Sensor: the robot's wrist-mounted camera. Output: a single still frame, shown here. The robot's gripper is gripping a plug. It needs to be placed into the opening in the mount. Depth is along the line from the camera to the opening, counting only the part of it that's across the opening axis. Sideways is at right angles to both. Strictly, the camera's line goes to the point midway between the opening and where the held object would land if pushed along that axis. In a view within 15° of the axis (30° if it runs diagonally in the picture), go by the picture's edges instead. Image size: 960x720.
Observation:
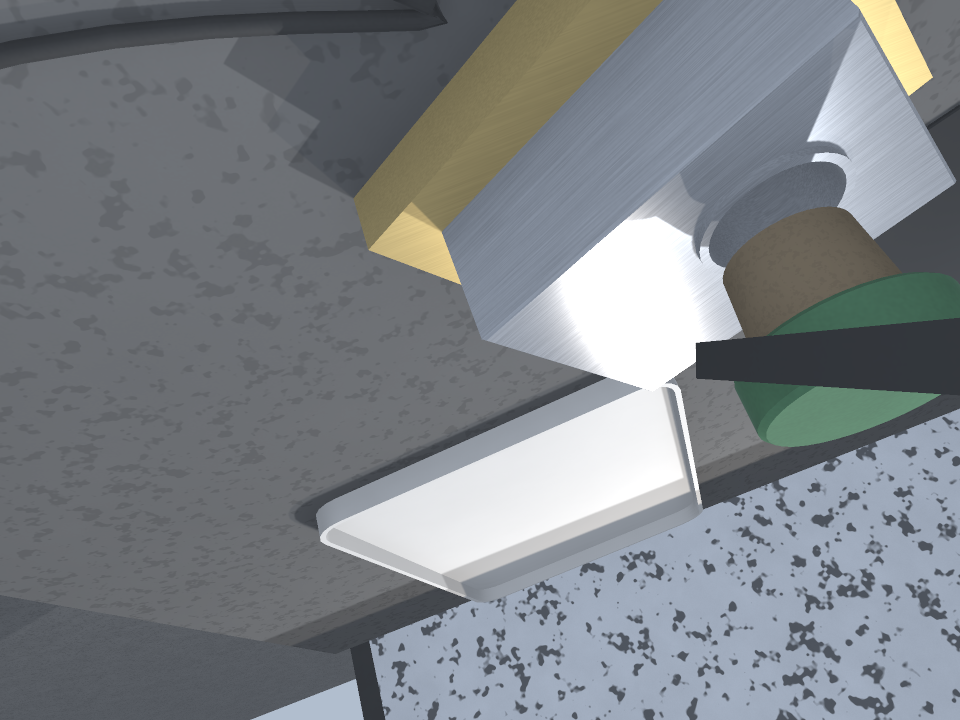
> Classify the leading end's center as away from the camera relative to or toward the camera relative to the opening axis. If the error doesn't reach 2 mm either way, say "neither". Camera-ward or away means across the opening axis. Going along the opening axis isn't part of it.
toward

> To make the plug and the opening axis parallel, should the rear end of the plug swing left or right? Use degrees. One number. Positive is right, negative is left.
3.7

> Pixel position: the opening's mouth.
(776,219)

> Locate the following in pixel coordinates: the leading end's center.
(787,254)

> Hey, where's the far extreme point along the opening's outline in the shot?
(795,246)

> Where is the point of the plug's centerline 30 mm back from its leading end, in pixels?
(873,396)

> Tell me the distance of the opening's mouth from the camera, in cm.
14.4 cm

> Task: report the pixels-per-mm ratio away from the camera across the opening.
2.6

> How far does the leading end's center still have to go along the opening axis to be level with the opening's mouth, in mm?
9.1 mm

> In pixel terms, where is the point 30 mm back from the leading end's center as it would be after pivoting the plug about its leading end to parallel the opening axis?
(886,391)

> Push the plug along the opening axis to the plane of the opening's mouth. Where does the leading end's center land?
(761,219)
